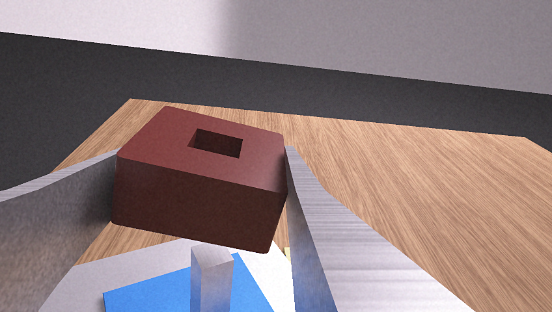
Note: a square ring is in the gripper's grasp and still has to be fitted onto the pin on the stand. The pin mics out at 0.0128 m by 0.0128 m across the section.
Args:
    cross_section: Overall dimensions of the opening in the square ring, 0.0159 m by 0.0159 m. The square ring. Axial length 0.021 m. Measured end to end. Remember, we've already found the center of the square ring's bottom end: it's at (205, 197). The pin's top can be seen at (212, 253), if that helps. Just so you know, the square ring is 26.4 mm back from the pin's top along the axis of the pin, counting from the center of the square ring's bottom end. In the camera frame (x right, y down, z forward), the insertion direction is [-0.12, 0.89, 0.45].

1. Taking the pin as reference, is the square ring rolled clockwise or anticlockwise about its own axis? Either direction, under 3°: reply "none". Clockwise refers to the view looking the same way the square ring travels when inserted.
clockwise
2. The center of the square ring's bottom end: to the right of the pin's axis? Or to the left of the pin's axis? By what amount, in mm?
3 mm left
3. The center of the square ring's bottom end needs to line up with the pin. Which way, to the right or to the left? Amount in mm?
3 mm right
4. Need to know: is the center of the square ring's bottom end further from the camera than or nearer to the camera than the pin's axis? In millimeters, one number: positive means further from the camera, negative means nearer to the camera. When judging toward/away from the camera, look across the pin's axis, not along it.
-1
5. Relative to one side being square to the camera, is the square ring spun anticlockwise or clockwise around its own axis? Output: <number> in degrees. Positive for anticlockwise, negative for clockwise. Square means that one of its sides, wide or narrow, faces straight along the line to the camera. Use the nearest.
-3.5
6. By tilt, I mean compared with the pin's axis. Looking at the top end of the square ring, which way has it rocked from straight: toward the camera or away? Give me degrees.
Away from the camera, 1.7°
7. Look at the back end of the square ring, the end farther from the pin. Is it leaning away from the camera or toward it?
Away
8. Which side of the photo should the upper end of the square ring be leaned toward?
The left.
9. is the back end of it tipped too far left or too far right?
right
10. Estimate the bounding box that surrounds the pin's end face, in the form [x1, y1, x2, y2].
[190, 238, 234, 269]
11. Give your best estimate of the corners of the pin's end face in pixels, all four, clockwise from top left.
(190, 246), (221, 238), (234, 259), (201, 269)
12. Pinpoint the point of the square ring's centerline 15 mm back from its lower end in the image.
(213, 159)
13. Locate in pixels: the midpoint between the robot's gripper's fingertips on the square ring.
(212, 163)
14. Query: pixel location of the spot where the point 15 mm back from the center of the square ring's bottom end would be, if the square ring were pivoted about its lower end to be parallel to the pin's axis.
(206, 159)
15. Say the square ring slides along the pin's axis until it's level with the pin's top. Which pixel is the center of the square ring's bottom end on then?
(203, 254)
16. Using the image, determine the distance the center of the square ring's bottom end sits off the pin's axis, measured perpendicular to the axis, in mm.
3
